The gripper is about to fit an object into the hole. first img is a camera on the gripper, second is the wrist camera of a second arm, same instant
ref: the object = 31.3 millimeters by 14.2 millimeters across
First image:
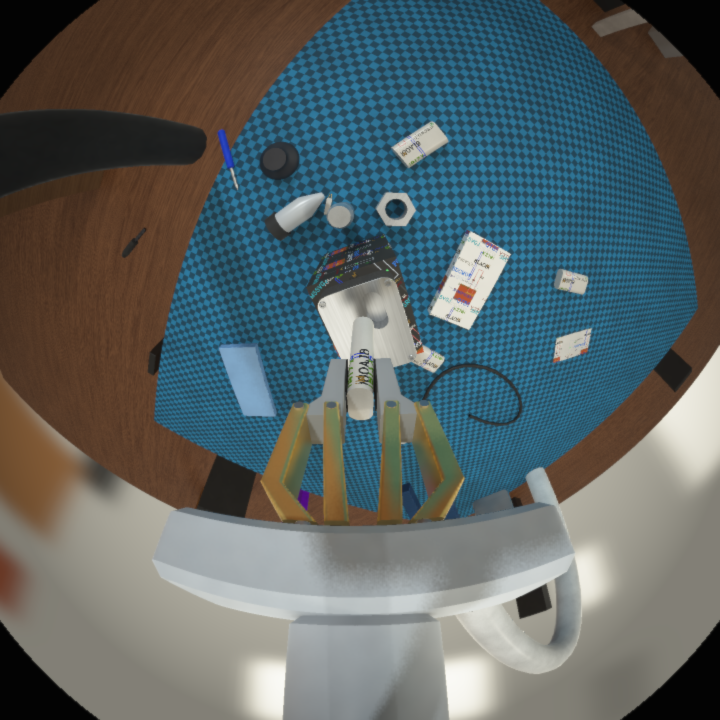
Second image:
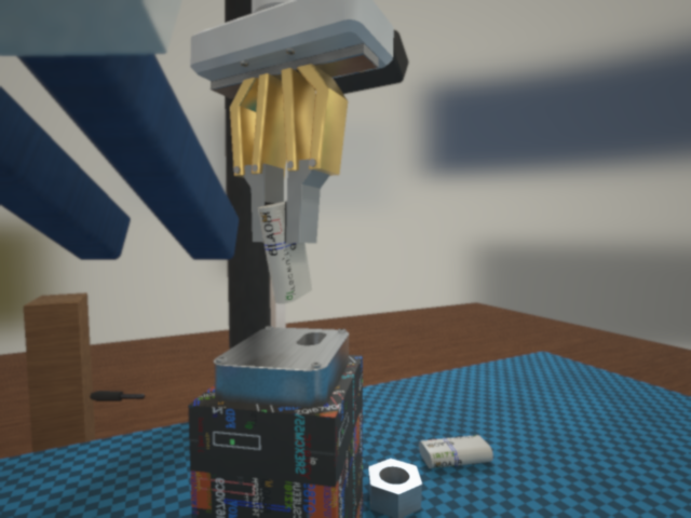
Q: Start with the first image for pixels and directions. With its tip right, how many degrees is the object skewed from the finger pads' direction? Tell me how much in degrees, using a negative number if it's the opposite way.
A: 3
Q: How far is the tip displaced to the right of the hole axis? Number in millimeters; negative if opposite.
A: -10.0
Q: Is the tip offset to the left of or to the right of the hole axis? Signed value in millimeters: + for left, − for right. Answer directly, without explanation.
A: 10.0
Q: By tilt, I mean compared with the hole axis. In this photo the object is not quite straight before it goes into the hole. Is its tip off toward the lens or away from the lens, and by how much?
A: Toward the lens, 11°
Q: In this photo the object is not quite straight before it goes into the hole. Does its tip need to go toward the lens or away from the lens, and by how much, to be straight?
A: Away from the lens, 11°
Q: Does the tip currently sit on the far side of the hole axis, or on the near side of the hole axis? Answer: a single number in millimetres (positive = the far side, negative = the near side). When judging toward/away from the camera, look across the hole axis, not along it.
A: 4.4
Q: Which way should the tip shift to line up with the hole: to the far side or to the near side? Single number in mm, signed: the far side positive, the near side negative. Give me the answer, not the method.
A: -4.4
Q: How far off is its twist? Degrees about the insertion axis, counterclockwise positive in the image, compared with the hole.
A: -19
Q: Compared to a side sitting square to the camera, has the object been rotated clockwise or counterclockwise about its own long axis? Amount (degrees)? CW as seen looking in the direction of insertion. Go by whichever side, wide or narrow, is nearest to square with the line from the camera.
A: 2° counterclockwise
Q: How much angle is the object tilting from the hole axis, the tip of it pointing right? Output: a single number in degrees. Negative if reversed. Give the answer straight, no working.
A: 3
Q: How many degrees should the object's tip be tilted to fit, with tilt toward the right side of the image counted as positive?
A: -3°
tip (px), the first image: [363, 334]
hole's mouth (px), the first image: [375, 311]
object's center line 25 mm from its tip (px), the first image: [362, 360]
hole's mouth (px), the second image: [312, 338]
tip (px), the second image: [294, 295]
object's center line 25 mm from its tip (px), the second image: [288, 257]
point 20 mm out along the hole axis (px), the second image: [311, 308]
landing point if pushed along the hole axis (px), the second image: [295, 338]
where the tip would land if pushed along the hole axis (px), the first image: [363, 316]
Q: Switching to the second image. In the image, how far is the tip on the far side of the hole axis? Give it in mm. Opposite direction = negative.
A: 1.5
